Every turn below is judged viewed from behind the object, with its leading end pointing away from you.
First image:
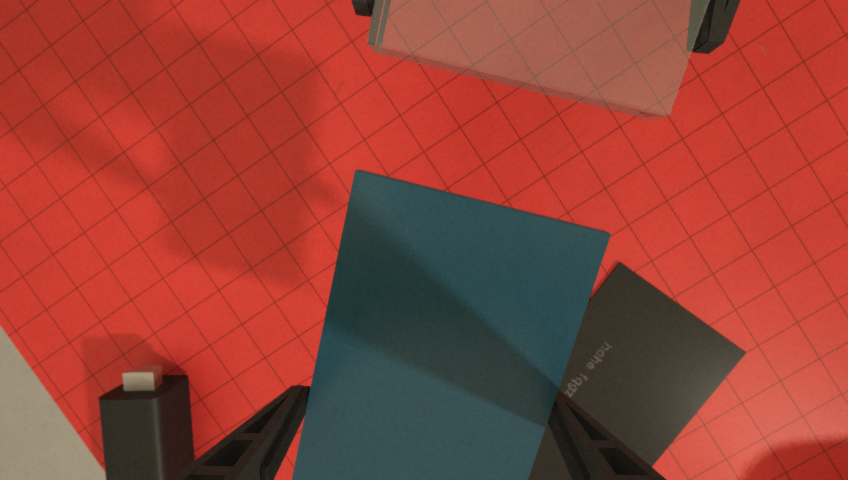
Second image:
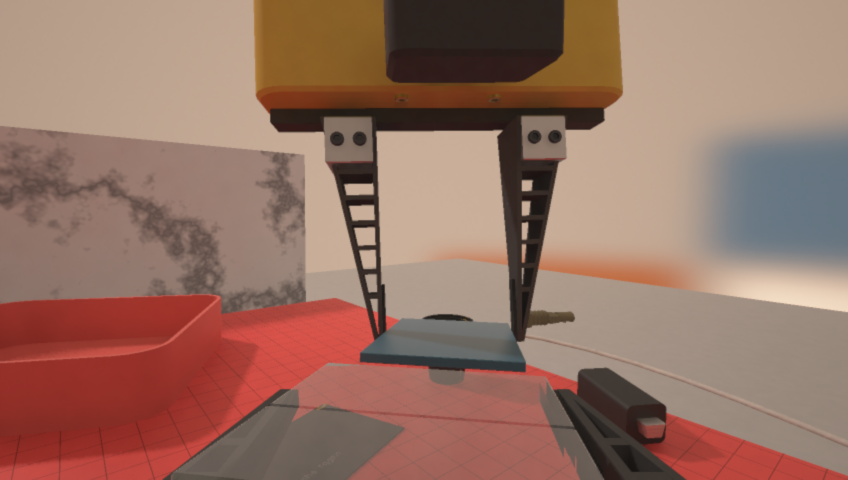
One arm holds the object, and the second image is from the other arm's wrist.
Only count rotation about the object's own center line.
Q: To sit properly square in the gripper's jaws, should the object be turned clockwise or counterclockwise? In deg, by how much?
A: clockwise, 4 degrees

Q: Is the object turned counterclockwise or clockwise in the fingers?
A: counterclockwise
